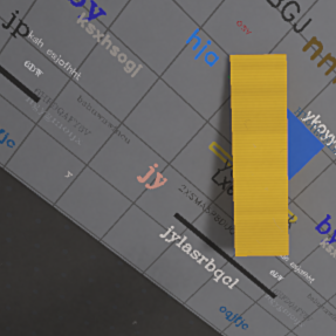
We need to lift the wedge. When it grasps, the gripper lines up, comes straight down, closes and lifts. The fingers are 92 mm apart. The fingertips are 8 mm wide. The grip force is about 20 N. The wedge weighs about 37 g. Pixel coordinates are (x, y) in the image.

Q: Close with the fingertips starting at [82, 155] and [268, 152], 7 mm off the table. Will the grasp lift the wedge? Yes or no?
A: No
